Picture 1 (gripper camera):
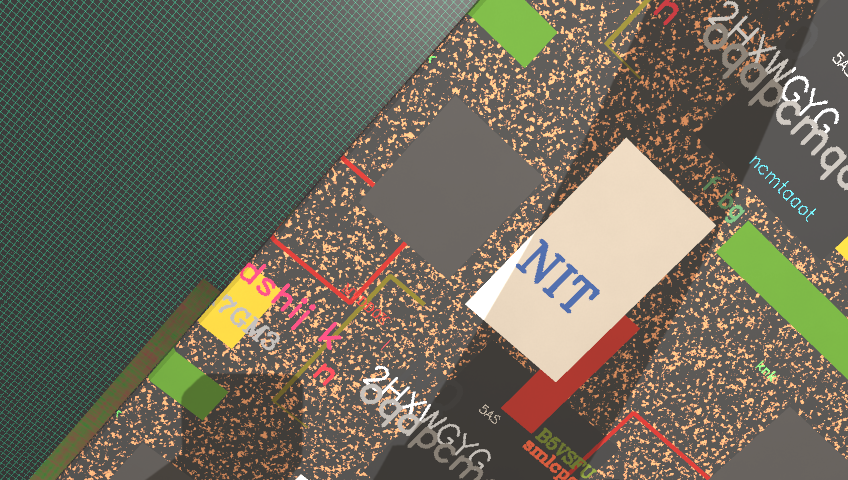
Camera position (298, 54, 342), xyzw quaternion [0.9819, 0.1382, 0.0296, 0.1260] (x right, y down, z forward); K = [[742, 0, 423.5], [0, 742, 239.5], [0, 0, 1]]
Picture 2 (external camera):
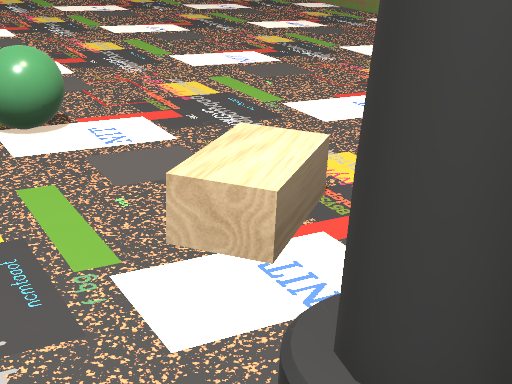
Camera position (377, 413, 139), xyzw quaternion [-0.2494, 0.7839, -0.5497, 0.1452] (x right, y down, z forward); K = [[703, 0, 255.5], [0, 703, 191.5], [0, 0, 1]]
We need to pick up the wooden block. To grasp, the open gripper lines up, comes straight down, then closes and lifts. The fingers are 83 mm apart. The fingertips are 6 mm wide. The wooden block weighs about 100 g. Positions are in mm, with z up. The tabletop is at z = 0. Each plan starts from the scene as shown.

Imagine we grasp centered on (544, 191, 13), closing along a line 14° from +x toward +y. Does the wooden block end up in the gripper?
No.

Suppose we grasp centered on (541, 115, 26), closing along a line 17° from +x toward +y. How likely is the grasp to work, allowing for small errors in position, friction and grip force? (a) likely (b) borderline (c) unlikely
c

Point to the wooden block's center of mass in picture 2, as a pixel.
(254, 184)

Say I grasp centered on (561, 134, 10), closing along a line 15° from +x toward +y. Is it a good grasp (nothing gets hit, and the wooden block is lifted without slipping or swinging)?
Yes.

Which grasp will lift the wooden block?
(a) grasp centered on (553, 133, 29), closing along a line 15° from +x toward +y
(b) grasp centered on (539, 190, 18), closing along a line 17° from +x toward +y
(a)

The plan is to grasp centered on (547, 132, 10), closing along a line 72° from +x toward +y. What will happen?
A finger hits the wooden block on the way in.
